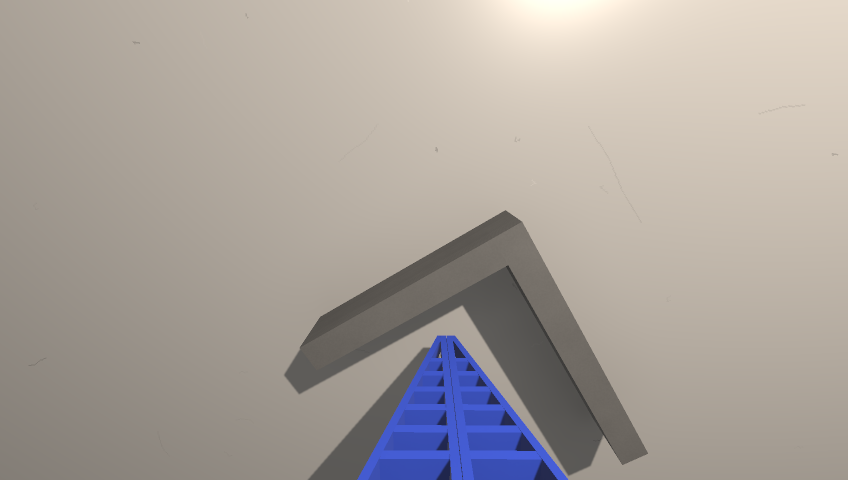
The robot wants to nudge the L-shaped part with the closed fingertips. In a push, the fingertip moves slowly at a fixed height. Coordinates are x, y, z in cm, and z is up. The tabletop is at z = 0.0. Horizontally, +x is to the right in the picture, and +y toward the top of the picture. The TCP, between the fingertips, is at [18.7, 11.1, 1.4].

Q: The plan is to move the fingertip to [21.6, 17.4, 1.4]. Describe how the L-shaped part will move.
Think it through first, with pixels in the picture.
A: The push goes from [446, 340] to [506, 225].
In the picture, it goes mostly up.
The center of mass is at [496, 319].
The push's line passes left of the center of mass.
Pushing up, left of the center of mass, turns it clockwise.
Answer: It slides, and turns clockwise by about 15° (seen from above).

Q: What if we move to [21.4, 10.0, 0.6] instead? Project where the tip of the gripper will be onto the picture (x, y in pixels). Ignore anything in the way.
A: [491, 351]

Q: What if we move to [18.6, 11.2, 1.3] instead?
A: [442, 338]

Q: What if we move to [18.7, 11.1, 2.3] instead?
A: [446, 349]

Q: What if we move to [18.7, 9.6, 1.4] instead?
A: [445, 365]

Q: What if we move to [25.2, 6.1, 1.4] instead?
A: [557, 419]
